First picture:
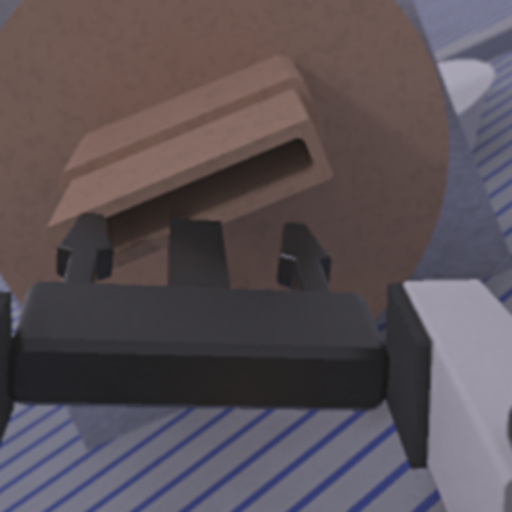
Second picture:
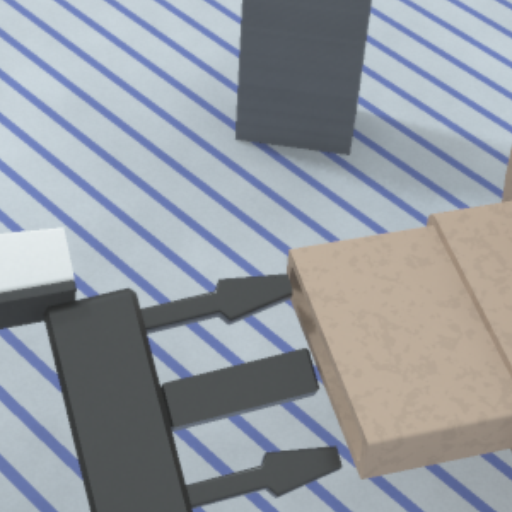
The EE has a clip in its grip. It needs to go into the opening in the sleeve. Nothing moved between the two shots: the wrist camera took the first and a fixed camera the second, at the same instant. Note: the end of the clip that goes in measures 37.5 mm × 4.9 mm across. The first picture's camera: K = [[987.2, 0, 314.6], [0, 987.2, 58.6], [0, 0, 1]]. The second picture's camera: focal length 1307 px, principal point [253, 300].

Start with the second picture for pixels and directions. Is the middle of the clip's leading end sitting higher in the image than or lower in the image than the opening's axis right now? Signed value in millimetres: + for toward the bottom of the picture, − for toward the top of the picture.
+1.6

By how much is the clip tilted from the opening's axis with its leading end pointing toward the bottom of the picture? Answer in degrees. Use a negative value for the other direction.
-3.4

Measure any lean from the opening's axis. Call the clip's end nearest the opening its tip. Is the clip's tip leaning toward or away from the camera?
It's leaning toward the camera.

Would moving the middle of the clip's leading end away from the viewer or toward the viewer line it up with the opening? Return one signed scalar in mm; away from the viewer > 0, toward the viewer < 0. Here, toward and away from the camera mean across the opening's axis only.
-4.2

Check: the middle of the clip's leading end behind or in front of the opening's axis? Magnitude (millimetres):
behind, 4.2 mm

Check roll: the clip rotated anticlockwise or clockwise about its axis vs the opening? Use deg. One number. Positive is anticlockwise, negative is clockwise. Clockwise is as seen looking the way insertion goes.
-27.7

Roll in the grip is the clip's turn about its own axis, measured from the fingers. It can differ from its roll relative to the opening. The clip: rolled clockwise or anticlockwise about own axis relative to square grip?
clockwise
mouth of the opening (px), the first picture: [190, 202]
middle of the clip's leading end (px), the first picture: [194, 233]
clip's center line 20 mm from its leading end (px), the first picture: [198, 293]
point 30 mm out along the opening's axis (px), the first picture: [185, 274]
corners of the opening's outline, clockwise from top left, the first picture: [62, 235], [302, 135], [317, 170], [78, 270]
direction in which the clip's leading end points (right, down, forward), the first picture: [-0.14, -0.22, 0.97]
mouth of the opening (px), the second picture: [323, 359]
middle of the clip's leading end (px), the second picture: [312, 371]
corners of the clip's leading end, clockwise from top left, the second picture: [287, 272], [342, 467], [338, 470], [284, 279]
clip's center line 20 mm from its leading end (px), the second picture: [196, 400]
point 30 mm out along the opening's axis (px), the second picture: [144, 392]
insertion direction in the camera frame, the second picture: [0.96, -0.17, 0.21]
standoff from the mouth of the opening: 1.1 mm
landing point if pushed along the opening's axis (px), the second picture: [319, 369]
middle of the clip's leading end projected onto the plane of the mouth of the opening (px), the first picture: [194, 231]

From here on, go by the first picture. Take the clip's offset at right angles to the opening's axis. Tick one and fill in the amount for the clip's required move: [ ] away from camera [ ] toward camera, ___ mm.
Toward camera, 4.4 mm

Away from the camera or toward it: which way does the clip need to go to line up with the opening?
toward
